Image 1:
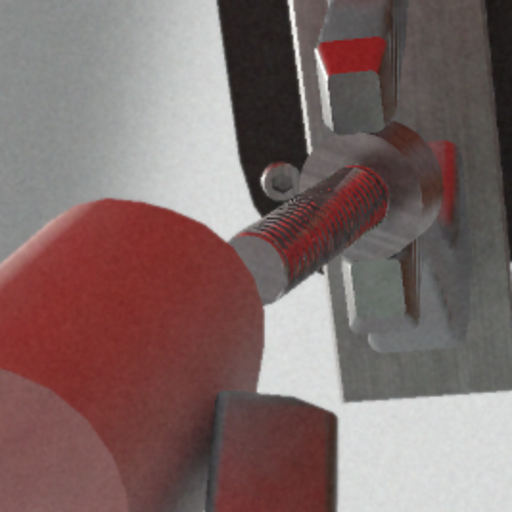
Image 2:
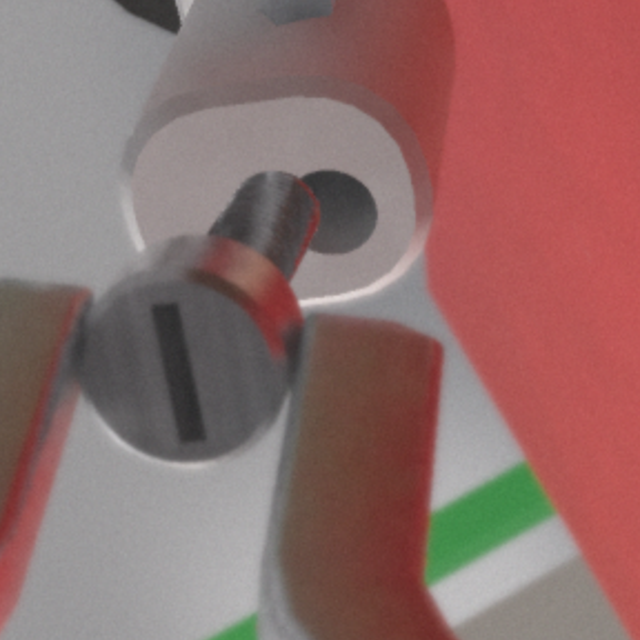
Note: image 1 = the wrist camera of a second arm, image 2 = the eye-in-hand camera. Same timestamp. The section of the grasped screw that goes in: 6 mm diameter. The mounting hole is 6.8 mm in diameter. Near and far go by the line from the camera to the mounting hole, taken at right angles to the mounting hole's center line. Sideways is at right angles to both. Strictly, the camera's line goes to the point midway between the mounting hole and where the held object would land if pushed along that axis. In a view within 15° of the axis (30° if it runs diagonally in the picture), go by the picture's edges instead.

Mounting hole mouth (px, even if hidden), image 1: x=131, y=290
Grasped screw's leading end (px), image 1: x=252, y=270
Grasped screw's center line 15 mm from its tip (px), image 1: x=333, y=215
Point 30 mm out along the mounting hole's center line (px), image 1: x=254, y=158
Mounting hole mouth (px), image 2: x=329, y=212
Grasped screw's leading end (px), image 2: x=276, y=212
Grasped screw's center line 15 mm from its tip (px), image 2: x=225, y=295
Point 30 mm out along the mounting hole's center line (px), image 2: x=267, y=462
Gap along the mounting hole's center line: 11 mm
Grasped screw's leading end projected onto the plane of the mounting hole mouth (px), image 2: x=298, y=140
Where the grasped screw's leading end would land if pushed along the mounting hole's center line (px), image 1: x=208, y=325

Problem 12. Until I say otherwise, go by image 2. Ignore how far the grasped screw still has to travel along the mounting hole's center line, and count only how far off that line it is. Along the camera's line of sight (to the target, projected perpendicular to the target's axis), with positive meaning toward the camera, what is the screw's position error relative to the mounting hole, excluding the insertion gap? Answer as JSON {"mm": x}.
{"mm": 5}

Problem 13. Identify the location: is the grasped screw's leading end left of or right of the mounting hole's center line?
Left

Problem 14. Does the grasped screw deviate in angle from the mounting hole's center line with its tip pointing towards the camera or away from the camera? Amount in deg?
8° away

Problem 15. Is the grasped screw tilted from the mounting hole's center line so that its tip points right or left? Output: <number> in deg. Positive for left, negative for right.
-5

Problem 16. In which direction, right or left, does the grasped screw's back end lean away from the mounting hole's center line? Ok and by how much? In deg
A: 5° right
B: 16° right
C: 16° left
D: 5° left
D
